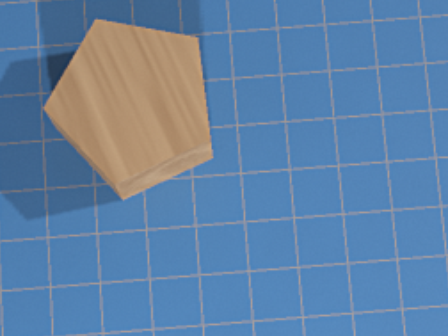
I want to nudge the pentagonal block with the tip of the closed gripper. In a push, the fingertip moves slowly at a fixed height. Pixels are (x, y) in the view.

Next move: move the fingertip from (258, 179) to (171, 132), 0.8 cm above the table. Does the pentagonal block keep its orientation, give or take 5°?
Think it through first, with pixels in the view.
In the view, it goes mostly left.
The center of mass is at (136, 108). Projected to the push's height, it's at (138, 114).
The push's line passes through the center of mass.
Pushing left, through the center of mass, slides it with almost no turn.
Answer: Yes
